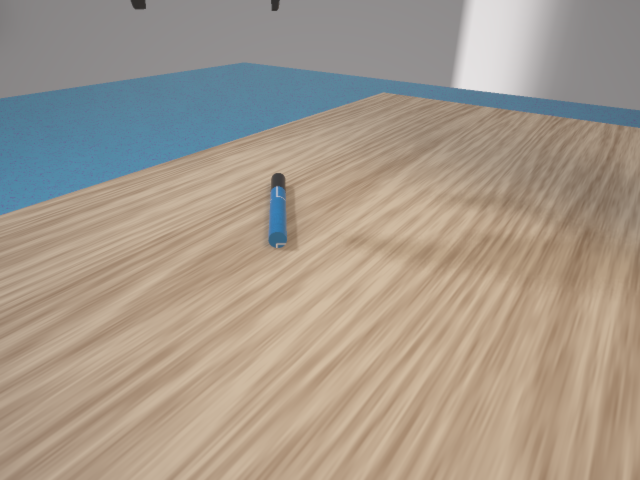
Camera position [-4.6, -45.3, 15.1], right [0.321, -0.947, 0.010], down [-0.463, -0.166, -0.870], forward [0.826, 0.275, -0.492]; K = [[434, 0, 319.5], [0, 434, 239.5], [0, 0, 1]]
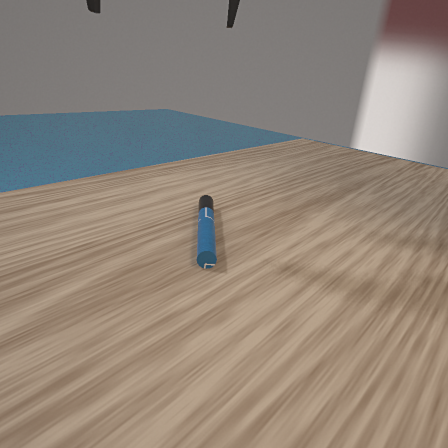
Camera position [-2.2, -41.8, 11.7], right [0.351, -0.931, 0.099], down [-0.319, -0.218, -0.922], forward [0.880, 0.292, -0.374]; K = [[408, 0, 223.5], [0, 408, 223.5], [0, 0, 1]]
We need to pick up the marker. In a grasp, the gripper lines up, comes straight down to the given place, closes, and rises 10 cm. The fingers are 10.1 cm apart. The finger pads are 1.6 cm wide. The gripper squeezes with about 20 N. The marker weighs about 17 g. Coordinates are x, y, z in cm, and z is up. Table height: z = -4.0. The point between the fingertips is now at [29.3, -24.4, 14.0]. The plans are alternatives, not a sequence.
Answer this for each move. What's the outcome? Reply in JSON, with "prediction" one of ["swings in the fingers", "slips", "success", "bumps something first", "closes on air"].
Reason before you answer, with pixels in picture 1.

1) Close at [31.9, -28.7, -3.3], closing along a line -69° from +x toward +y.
Open fingertips: [228, 204] and [328, 203]
Their height above the table: 0.7 cm
Way in: clear.
The fingers overlap it by 0.9 cm from their tips.
Width at the pads: 1.5 cm
Once gripped, the pads press on it head-on.
Weight: about 17 g
Center of mass: [278, 205], 0.5 cm horizontally from the middle of where it's gripped
The pads can hold that.
Answer: {"prediction": "success"}

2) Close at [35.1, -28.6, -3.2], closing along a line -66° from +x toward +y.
Open fingertips: [241, 192] and [336, 189]
Their height above the table: 0.8 cm
Way in: clear.
The fingers overlap it by 0.8 cm from their tips.
Width at the pads: 1.7 cm
Once gripped, the pads press on it head-on.
Weight: about 17 g
Center of mass: [278, 205], 3.4 cm horizontally from the middle of where it's gripped
The pads can hold that.
Answer: {"prediction": "success"}

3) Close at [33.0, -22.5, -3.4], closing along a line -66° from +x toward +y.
Open fingertips: [180, 193] and [276, 191]
Their height above the table: 0.6 cm
Way in: a finger hits the marker at [278, 180].
Answer: {"prediction": "bumps something first"}

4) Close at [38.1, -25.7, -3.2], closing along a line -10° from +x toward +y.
Open fingertips: [249, 193] and [298, 165]
Their height above the table: 0.8 cm
Way in: clear.
The fingers overlap it by 0.8 cm from their tips.
They meet a corner or a slope.
That's too steep for friction to hold.
Answer: {"prediction": "slips"}

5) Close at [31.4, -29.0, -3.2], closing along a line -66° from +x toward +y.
Open fingertips: [228, 206] and [329, 203]
Their height above the table: 0.8 cm
Way in: clear.
The fingers overlap it by 0.8 cm from their tips.
Width at the pads: 1.5 cm
Once gripped, the pads press on it about 5° from head-on.
Weight: about 17 g
Center of mass: [278, 205], 0.0 cm horizontally from the middle of where it's gripped
The pads can hold that.
Answer: {"prediction": "success"}

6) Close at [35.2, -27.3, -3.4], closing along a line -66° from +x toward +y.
Open fingertips: [231, 192] and [325, 189]
Their height above the table: 0.6 cm
Way in: clear.
The fingers overlap it by 1.1 cm from their tips.
Width at the pads: 1.5 cm
Once gripped, the pads press on it head-on.
Weight: about 17 g
Center of mass: [278, 205], 4.2 cm horizontally from the middle of where it's gripped
The pads can hold that.
Answer: {"prediction": "success"}

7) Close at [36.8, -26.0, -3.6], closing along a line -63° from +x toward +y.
Open fingertips: [228, 187] and [318, 183]
Their height above the table: 0.4 cm
Way in: clear.
The fingers overlap it by 1.2 cm from their tips.
Width at the pads: 1.5 cm
Once gripped, the pads press on it head-on.
Weight: about 17 g
Center of mass: [278, 205], 6.2 cm horizontally from the middle of where it's gripped
The pads can hold that.
Answer: {"prediction": "success"}

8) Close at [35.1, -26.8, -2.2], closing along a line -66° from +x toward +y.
Open fingertips: [225, 181] and [320, 178]
Their height above the table: 1.8 cm
Way in: clear.
Between the pads: nothing. They close 0.2 cm short of it.
Answer: {"prediction": "closes on air"}
